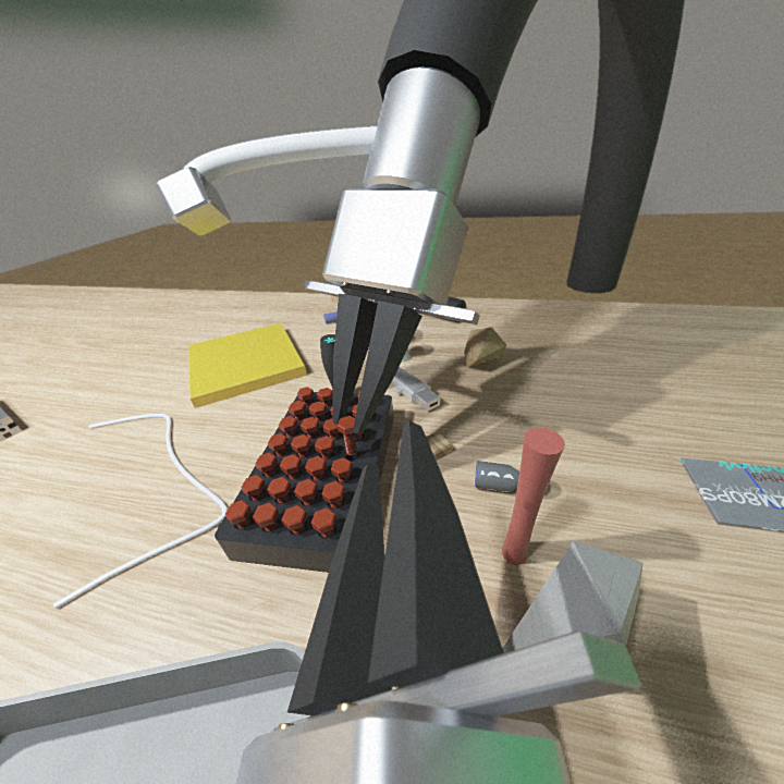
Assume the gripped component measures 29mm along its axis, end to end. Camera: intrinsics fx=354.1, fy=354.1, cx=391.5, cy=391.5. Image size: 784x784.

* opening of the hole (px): (350, 455)
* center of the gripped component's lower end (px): (351, 451)
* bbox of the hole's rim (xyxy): [345, 451, 356, 460]
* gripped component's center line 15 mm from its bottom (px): (349, 436)
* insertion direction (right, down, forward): [0.06, 0.80, 0.59]
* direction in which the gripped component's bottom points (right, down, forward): [0.04, 0.80, 0.59]
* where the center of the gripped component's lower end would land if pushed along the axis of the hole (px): (352, 456)
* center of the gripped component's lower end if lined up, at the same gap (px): (349, 451)
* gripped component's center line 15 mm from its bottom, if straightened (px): (348, 436)
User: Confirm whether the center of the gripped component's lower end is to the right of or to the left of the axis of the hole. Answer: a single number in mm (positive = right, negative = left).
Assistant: 1.2
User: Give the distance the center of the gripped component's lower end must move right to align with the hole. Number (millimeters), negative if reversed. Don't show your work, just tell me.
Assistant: -1.2
